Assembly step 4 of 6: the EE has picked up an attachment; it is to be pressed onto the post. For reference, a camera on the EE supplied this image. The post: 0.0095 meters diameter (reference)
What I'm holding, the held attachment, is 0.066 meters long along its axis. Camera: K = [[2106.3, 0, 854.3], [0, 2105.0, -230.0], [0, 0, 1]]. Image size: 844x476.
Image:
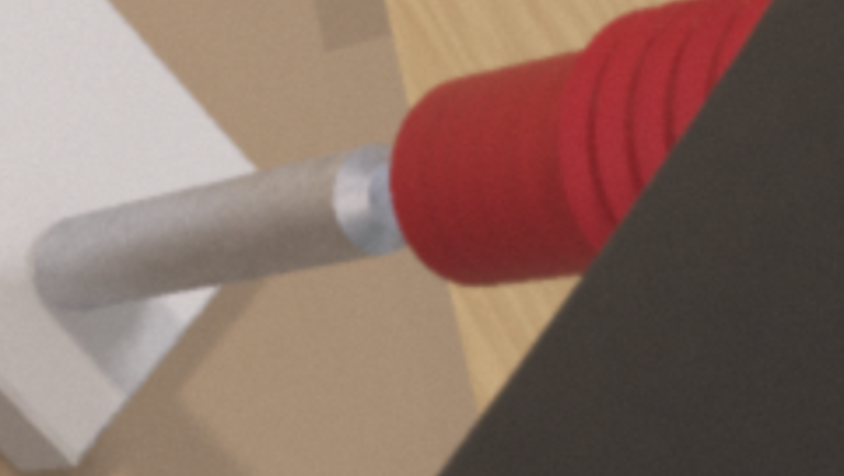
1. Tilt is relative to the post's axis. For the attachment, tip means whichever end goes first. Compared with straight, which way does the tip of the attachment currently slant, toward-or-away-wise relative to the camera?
Away from the camera
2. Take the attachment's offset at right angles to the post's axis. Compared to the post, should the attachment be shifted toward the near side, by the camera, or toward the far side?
Toward the far side, 11.1 mm.
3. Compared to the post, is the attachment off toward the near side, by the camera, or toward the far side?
Toward the near side, 11.1 mm.
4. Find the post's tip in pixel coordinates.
(394, 195)
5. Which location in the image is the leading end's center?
(475, 180)
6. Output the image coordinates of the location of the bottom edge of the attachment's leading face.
(492, 285)
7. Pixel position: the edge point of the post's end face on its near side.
(368, 201)
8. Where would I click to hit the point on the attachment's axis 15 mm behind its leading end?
(604, 158)
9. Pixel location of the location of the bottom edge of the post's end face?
(400, 227)
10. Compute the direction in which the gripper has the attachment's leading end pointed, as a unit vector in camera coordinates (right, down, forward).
[-0.72, 0.23, 0.66]
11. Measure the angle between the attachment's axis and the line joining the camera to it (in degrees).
36.7
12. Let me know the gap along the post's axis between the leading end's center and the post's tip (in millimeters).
24.5
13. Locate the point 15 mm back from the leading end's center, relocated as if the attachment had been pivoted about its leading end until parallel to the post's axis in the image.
(610, 152)
